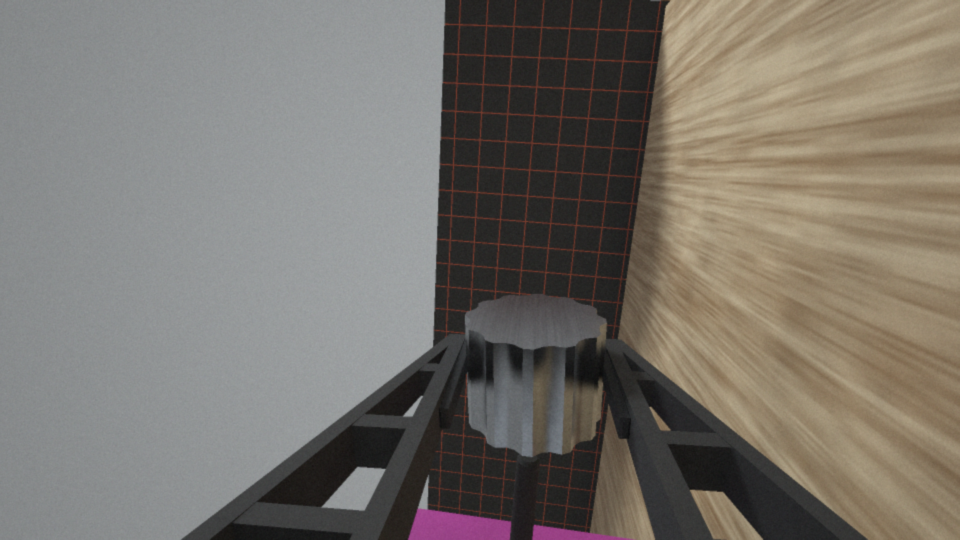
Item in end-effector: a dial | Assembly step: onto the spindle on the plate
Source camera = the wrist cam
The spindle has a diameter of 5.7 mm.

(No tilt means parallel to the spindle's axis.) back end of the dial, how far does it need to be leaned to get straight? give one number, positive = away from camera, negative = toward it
+7°

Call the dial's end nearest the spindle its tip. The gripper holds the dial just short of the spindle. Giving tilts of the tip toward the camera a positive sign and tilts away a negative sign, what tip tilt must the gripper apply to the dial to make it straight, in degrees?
+7°

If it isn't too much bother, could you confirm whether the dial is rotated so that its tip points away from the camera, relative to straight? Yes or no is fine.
Yes

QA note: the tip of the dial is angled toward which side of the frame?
Right

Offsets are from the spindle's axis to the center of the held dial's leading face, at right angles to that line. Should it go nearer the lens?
No

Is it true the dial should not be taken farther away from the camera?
No
